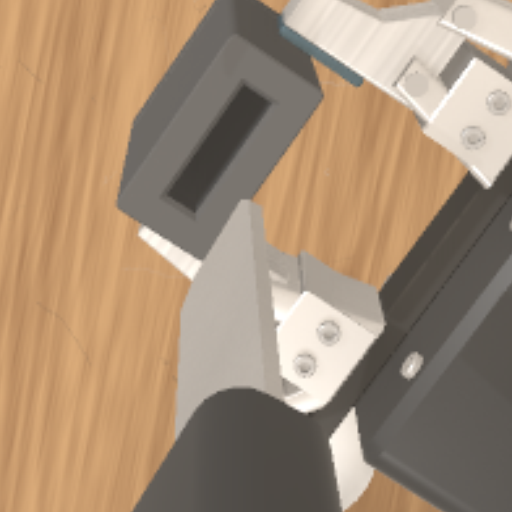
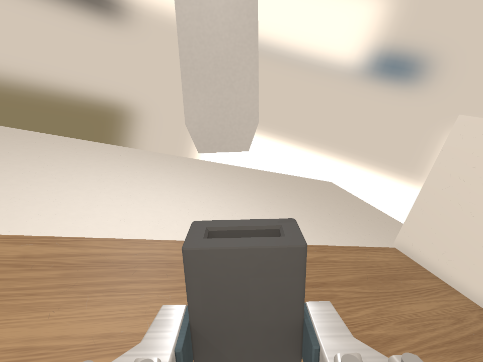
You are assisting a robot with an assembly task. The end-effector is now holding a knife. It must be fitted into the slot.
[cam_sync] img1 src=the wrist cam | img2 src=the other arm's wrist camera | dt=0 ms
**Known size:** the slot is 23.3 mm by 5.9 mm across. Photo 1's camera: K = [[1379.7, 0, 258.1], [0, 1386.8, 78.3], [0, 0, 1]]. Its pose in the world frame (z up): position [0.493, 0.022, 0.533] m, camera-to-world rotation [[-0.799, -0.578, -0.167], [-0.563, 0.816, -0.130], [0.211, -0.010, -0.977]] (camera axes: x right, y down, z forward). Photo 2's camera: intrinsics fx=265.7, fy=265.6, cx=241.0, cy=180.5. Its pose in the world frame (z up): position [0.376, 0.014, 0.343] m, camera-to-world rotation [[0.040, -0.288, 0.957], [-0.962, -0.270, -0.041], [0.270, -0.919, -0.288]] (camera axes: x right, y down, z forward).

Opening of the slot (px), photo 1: (219, 151)
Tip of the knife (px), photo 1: (220, 239)
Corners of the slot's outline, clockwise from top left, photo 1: (243, 85), (272, 104), (195, 215), (166, 196)
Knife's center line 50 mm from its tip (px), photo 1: (224, 389)
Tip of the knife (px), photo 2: (223, 152)
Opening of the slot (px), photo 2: (244, 231)
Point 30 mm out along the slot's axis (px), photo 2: (241, 137)
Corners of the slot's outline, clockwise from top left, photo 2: (208, 228), (279, 226), (281, 235), (206, 237)
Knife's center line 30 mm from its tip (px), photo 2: (218, 31)
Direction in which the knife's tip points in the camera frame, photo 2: [0.03, 0.96, 0.29]
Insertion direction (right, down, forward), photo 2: [0.03, 0.96, 0.29]
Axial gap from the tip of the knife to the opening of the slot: 26.4 mm
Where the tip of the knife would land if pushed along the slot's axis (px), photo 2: (227, 237)
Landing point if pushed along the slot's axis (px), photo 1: (219, 185)

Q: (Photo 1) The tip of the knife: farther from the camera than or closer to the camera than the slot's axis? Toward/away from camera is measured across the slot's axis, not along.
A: Farther

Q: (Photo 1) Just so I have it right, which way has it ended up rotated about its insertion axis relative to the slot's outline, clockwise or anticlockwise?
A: Anticlockwise

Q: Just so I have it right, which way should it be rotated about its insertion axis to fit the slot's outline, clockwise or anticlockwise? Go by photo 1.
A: Clockwise
